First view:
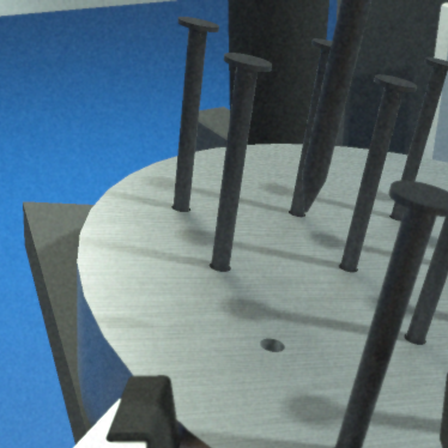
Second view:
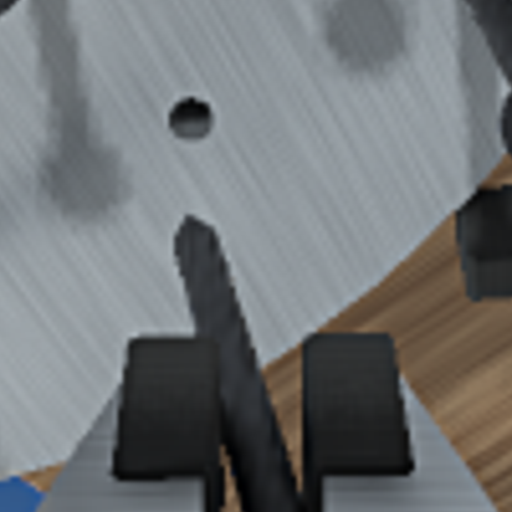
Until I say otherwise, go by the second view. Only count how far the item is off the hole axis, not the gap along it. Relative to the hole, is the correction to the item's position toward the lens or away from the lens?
Away from the lens
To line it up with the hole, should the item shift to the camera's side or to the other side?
the other side
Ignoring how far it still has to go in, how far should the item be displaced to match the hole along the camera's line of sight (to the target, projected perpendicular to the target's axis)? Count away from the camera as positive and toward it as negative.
+1.2 mm
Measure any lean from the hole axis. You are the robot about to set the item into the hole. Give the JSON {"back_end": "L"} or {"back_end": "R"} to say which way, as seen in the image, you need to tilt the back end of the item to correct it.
{"back_end": "L"}
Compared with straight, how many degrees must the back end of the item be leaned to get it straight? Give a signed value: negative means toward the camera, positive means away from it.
+2°
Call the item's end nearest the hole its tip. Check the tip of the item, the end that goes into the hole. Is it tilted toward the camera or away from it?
Away from it
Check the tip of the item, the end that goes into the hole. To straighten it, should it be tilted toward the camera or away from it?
Toward the camera
